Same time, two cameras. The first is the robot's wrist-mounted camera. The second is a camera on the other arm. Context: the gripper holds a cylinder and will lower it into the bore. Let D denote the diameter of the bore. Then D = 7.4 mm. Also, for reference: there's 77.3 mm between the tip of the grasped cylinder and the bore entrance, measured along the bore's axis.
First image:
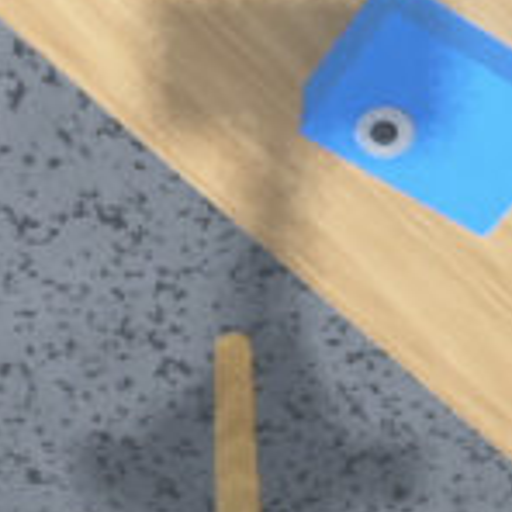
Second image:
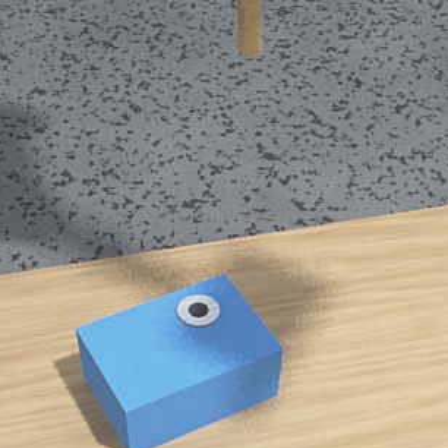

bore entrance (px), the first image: (383, 132)
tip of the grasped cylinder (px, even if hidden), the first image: (231, 344)
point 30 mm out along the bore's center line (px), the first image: (387, 199)
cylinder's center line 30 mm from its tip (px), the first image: (236, 474)
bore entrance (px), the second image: (198, 309)
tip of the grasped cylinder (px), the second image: (249, 52)
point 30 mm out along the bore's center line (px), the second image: (199, 242)
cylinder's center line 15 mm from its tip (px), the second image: (249, 1)
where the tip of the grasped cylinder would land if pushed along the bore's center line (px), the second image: (237, 257)
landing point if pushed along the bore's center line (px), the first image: (263, 133)
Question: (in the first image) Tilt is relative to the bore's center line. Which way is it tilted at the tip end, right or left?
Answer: left
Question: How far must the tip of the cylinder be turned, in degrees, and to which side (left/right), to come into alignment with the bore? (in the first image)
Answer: 7 degrees, right
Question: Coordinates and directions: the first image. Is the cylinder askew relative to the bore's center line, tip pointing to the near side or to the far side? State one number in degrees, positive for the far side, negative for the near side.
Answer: -1
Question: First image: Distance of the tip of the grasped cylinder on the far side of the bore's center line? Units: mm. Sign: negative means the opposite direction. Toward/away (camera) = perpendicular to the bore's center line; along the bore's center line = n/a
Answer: 1.9
